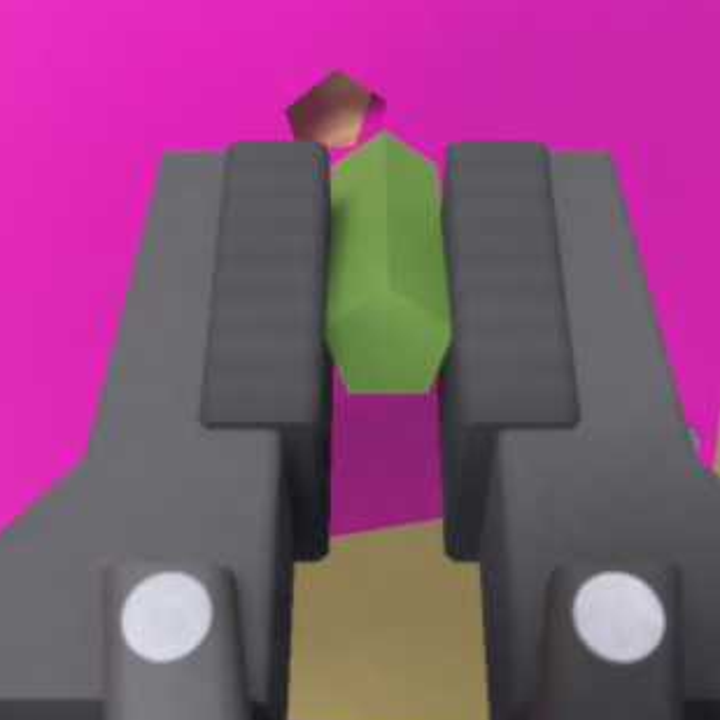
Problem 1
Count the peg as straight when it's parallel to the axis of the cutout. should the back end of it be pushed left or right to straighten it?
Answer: right

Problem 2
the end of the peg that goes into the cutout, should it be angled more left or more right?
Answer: left

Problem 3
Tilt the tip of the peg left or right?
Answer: Left

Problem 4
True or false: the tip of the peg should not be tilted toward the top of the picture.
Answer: True

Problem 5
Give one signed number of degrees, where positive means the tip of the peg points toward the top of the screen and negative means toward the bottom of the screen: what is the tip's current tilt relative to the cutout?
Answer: 5

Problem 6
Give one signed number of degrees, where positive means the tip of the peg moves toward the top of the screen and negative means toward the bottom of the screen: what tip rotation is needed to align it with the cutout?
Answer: -5
